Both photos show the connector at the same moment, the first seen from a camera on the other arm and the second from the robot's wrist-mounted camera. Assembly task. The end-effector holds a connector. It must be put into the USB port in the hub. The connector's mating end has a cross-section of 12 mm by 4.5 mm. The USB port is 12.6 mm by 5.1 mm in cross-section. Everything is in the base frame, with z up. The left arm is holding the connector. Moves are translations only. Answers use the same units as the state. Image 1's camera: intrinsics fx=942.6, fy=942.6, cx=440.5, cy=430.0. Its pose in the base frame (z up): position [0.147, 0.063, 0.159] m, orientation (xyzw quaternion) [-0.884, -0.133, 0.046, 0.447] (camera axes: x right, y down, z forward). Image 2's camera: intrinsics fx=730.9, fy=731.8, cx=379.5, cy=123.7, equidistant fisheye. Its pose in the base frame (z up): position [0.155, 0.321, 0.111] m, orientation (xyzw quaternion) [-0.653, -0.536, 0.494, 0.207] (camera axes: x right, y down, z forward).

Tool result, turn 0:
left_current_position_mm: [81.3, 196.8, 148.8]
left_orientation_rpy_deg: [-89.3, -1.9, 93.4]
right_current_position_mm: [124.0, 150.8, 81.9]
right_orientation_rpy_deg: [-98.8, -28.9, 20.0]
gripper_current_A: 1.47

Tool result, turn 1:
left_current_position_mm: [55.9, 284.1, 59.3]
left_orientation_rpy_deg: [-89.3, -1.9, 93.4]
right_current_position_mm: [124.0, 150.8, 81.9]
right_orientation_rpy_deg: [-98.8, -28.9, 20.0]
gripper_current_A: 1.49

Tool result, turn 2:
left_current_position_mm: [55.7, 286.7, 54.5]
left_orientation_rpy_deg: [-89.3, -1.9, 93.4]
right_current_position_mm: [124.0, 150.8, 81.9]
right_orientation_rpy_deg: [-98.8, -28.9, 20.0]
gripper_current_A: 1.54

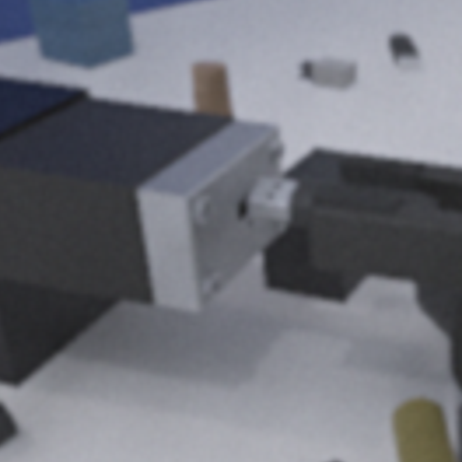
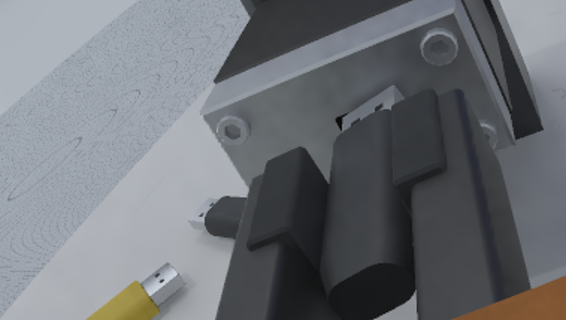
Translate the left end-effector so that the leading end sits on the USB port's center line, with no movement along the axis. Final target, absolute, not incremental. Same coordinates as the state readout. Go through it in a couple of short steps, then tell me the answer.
Now at [55.7, 286.7, 54.5]
Move by [0.0, -2.2, -1.8]
x: 55.7 + 0.0 = 55.7
y: 286.7 - 2.2 = 284.5
z: 54.5 - 1.8 = 52.7
So: [55.7, 284.5, 52.7]
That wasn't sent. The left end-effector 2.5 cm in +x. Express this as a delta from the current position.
[25.0, 0.0, 0.0]
